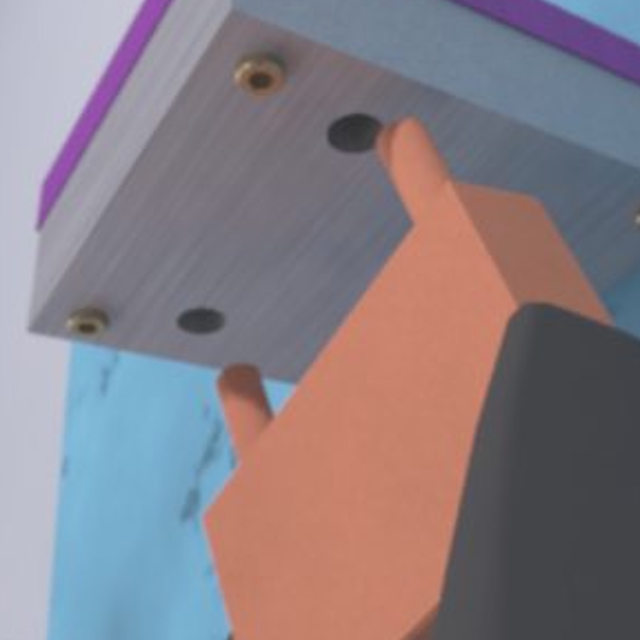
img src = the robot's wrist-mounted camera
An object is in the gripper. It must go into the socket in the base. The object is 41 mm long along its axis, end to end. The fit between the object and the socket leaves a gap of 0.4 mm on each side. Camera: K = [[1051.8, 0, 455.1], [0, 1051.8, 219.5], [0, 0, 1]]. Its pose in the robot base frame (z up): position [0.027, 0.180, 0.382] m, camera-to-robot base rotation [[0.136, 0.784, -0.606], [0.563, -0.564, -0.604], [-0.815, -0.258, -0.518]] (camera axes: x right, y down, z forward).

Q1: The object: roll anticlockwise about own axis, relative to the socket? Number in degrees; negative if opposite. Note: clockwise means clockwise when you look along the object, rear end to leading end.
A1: -1
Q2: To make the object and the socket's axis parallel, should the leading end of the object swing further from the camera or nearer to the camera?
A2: Nearer
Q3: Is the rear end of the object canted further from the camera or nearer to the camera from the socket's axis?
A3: Nearer
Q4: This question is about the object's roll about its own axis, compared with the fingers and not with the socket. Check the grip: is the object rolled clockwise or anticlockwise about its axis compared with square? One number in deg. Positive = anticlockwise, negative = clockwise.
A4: -8
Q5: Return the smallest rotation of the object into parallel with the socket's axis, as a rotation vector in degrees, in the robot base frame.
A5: [0, -10, -10]
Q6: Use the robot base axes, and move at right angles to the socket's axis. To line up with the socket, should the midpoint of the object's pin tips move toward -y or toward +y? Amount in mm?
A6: -y, 5 mm
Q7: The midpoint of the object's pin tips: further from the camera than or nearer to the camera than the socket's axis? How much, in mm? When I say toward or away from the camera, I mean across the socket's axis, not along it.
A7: Nearer, 3 mm
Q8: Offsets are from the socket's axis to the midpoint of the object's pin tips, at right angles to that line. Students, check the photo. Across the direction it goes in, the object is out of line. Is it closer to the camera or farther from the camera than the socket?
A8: Closer
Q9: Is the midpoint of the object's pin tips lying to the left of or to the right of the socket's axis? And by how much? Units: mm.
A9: Right, 4 mm
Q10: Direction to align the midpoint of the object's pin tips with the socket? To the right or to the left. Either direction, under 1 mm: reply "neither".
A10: Left
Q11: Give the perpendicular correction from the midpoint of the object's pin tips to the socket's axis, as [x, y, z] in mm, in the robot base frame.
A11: [0.0, -5.0, 1.9]
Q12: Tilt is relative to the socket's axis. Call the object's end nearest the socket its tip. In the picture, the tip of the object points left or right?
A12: left
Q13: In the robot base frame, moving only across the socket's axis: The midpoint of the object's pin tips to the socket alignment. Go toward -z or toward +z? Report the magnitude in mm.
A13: +z, 2 mm
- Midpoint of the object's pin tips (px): (311, 263)
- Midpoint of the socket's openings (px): (271, 236)
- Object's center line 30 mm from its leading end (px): (410, 510)
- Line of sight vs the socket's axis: 53°
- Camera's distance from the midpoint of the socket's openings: 11.9 cm
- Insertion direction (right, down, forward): [-0.14, -0.78, 0.61]
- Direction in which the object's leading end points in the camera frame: [-0.38, -0.71, 0.60]
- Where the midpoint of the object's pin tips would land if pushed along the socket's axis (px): (307, 215)
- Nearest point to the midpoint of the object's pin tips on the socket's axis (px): (273, 284)
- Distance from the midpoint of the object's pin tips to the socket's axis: 5 mm
